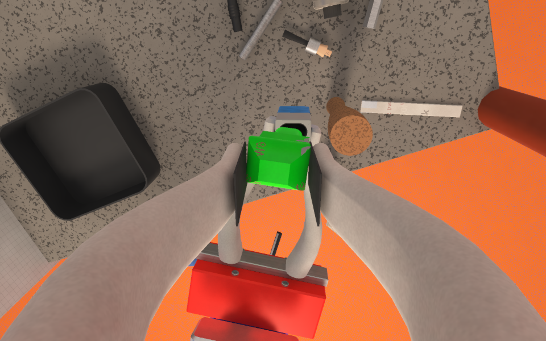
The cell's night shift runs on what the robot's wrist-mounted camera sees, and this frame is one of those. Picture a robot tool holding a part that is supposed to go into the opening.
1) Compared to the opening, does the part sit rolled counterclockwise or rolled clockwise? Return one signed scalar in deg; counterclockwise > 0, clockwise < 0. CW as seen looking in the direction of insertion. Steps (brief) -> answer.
Across its tip, its midline runs from (278, 133) to (299, 136)
Matched to the opening, that would run from (278, 134) to (299, 134)
So it's rolled about 6° clockwise
Answer: -6
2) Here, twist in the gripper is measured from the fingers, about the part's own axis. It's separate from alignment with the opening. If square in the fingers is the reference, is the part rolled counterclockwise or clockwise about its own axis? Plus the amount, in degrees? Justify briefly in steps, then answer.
Across its tip, its midline runs from (278, 133) to (299, 136)
Square in the fingers, that would run from (278, 134) to (299, 134)
So it's rolled about 6° clockwise
Answer: 6° clockwise
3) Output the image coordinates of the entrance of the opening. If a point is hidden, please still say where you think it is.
(293, 131)
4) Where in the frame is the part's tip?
(288, 134)
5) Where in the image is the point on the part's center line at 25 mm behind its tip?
(283, 148)
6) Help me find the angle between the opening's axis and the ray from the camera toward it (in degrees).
14
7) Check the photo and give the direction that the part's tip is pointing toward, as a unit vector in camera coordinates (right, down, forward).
[0.14, -0.34, 0.93]
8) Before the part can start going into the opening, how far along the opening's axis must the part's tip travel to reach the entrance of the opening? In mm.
Can't tell exactly from nearly end-on: probably 6 to 25 mm. A side view would help.
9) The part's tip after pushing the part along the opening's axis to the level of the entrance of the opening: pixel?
(289, 129)
